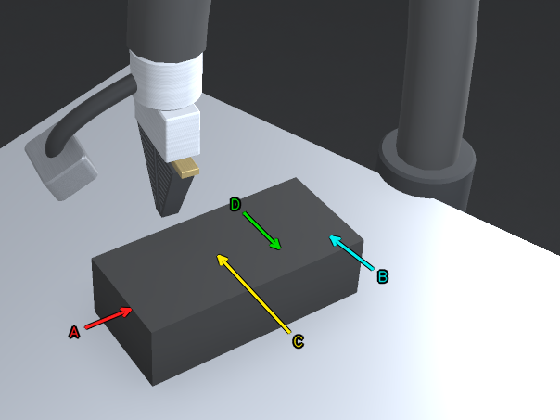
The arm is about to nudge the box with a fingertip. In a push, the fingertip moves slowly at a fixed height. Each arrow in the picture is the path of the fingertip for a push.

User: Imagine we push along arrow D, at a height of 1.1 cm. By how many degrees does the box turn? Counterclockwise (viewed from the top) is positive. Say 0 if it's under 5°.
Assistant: -22
